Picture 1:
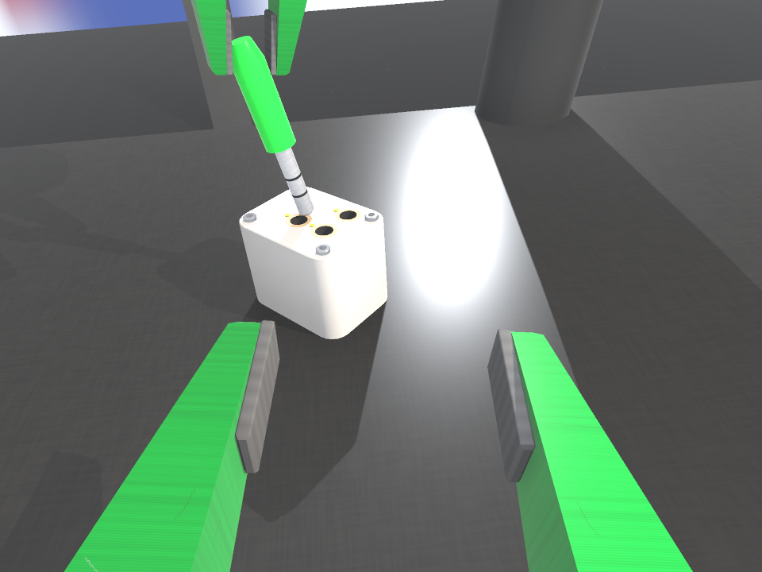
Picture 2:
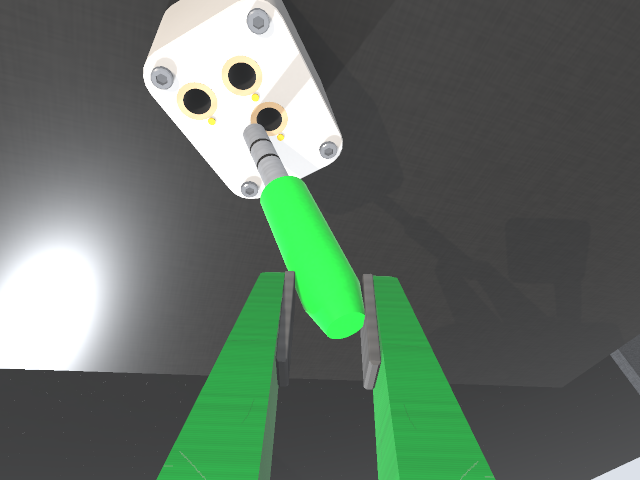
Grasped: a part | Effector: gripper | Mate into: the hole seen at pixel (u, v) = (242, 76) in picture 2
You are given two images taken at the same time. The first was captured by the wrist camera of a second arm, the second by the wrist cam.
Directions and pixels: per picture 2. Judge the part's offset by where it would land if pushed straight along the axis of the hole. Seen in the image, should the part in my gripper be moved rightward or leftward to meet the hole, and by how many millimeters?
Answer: Leftward, 2.0 mm

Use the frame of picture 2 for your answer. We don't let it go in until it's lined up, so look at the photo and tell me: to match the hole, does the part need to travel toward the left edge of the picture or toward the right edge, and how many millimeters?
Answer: Toward the left edge, 2.0 mm

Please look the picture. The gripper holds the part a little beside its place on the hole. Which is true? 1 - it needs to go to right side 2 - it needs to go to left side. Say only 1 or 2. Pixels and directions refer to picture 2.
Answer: 2

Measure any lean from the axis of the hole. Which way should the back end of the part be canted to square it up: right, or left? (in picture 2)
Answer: It should be canted left.

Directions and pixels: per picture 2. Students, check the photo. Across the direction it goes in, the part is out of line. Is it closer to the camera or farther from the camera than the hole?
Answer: Farther

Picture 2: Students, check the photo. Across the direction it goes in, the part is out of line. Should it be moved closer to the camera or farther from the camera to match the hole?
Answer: Closer
